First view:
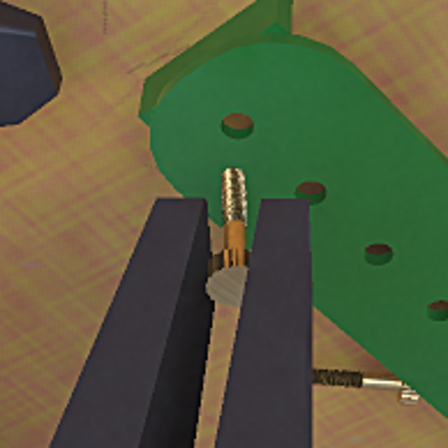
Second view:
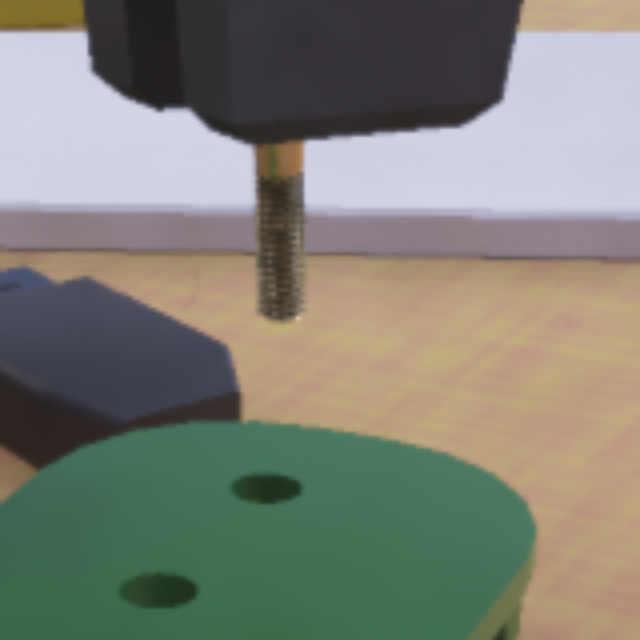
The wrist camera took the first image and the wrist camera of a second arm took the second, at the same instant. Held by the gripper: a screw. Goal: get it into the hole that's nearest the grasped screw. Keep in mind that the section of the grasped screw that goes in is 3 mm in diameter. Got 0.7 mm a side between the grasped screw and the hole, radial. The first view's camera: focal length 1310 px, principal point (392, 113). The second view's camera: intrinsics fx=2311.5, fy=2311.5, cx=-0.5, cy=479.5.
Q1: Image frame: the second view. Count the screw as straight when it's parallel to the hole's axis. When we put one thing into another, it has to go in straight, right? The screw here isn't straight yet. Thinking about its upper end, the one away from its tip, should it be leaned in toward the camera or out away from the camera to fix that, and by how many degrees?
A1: Out away from the camera, 5 degrees.

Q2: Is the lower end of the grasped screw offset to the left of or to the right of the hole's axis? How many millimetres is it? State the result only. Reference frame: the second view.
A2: right, 0.9 mm

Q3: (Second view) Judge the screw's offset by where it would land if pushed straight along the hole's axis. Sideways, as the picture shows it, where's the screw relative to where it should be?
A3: Too far right

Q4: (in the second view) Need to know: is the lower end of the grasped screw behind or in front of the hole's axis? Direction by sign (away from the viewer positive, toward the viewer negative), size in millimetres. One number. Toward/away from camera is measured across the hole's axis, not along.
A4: 0.5
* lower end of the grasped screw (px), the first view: (233, 175)
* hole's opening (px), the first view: (237, 126)
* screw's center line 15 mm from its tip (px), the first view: (235, 264)
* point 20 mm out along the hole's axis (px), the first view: (229, 227)
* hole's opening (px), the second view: (266, 488)
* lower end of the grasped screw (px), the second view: (282, 313)
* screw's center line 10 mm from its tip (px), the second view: (278, 156)
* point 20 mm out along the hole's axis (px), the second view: (268, 174)
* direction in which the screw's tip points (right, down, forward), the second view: [0.08, 0.87, 0.48]
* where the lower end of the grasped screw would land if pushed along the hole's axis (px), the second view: (280, 485)
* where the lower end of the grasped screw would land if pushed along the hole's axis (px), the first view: (237, 120)
